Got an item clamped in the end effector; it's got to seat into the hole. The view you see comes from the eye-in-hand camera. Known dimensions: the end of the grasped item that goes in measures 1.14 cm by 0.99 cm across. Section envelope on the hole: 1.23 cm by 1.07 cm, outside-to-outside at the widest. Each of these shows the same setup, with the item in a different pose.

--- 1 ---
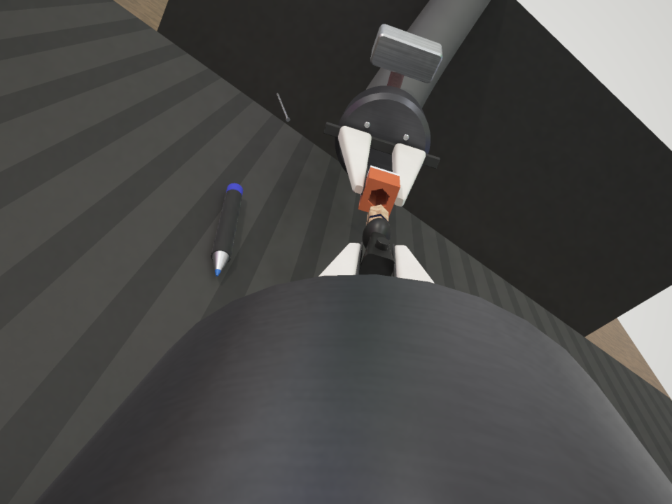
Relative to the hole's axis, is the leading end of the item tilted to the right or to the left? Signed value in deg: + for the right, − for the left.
0

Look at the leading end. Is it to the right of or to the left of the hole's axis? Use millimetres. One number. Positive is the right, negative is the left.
-0.1

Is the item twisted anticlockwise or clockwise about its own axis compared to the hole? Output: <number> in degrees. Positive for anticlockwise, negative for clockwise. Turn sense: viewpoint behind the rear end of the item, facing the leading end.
0

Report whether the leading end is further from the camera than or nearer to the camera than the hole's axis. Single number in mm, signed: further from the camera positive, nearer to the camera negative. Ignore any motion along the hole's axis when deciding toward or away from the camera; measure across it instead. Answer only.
0.0

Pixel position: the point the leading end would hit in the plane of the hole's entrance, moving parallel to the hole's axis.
(378, 198)

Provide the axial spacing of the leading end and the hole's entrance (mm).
21.8 mm

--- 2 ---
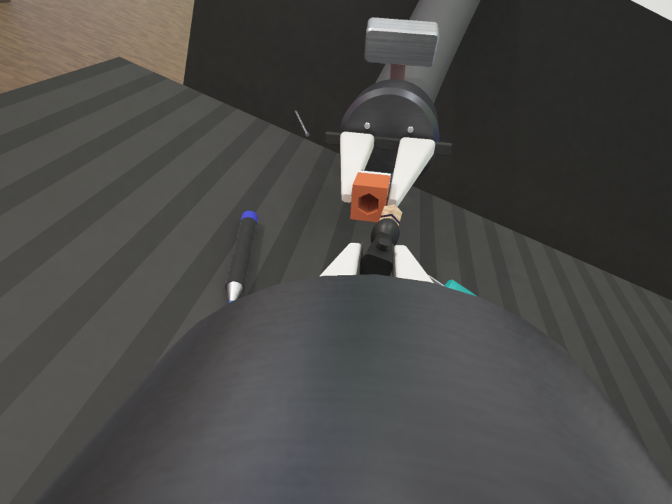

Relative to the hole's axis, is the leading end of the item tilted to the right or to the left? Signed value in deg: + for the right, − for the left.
3

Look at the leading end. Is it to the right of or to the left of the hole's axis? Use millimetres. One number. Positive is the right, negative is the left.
13.3

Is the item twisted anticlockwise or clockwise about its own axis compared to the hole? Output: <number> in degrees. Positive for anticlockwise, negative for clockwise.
-12

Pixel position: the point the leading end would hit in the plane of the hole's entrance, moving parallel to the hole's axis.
(392, 209)

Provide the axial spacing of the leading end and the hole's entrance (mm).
5.0 mm

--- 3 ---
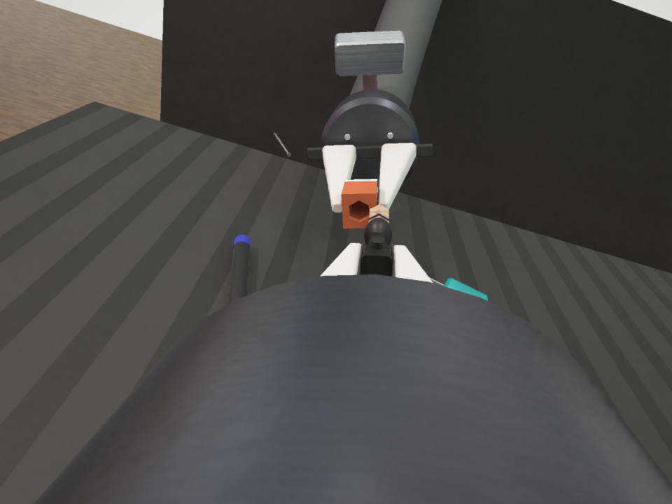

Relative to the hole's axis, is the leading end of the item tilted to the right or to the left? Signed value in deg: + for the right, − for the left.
0

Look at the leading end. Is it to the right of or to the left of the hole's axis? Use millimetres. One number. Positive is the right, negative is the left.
10.8

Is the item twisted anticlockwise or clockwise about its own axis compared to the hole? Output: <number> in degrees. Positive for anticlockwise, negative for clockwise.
-3

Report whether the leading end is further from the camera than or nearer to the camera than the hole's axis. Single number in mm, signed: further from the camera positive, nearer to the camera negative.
-1.5

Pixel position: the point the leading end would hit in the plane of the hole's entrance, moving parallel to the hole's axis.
(379, 210)

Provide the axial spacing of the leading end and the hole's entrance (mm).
4.1 mm

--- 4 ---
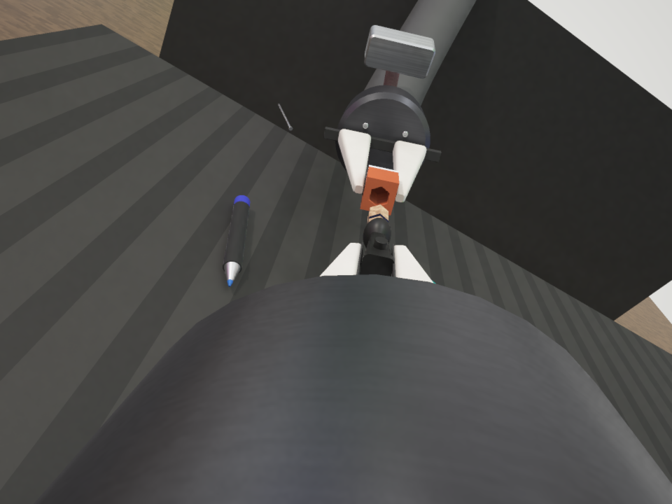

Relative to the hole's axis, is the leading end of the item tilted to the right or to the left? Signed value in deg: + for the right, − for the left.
0

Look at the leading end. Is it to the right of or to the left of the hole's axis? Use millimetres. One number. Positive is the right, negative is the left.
-0.1

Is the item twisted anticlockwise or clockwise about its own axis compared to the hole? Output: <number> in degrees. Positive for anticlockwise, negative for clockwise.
0

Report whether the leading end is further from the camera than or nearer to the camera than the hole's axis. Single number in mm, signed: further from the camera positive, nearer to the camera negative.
-0.1

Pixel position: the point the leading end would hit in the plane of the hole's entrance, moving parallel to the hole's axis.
(379, 196)

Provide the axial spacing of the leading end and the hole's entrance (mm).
25.1 mm

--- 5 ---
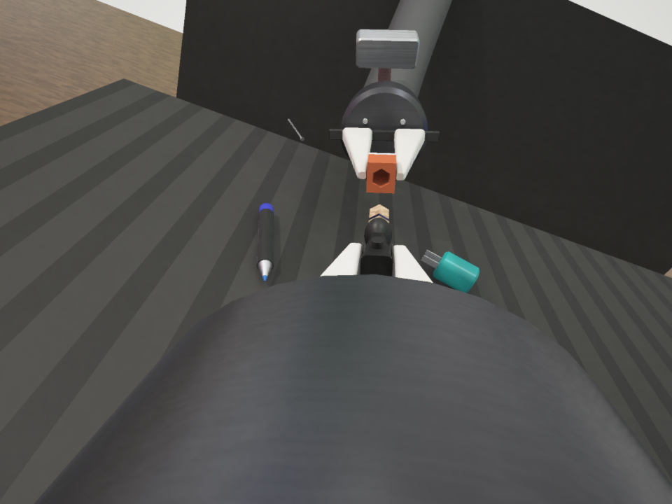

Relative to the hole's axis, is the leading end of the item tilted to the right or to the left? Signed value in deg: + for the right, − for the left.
0

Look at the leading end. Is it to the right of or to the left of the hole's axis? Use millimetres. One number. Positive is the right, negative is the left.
0.0

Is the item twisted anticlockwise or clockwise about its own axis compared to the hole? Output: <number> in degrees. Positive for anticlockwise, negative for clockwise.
0

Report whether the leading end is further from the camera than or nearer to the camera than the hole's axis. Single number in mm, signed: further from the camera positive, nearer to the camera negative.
0.0

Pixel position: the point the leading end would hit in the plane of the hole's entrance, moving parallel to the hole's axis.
(381, 178)

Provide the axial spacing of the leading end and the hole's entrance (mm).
57.7 mm

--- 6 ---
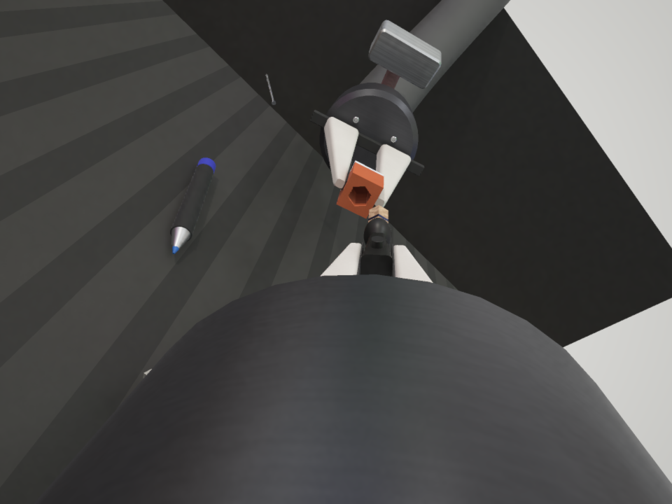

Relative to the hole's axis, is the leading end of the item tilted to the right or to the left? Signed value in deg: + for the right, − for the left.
0

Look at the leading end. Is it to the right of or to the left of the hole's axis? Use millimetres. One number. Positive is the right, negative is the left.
11.1

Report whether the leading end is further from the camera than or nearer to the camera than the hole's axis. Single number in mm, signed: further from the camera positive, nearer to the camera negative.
5.9

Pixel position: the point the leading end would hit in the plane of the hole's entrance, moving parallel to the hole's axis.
(378, 207)

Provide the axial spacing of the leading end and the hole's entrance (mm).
9.3 mm

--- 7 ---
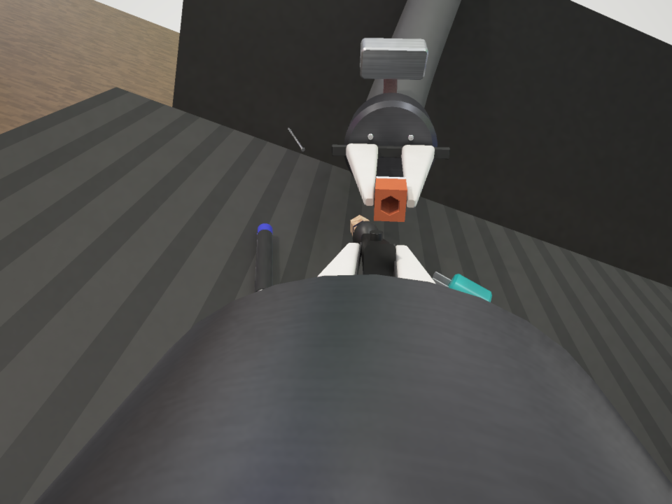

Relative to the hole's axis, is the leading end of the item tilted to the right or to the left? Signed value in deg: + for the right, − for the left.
-11

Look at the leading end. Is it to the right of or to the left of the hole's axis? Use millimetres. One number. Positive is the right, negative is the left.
-16.6

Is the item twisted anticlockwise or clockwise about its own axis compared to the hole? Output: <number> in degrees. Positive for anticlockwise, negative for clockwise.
0

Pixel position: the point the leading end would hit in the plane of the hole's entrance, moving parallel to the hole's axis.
(362, 204)

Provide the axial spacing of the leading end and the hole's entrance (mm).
28.8 mm

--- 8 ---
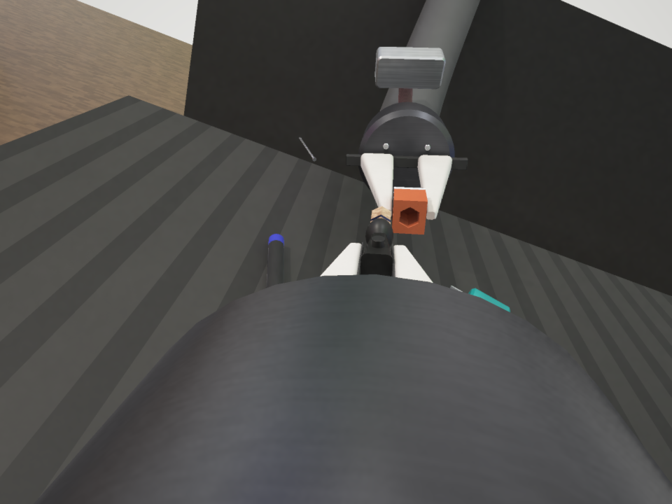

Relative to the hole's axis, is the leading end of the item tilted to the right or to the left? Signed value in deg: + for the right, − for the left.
0

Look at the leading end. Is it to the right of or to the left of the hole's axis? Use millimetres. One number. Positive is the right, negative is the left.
-15.3

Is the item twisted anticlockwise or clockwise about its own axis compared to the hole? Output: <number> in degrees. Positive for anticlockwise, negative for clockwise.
0

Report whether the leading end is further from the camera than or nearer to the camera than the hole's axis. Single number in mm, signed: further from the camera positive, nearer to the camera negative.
-8.2

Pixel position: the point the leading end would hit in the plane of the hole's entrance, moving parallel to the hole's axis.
(382, 204)

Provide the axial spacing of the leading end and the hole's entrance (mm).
16.5 mm
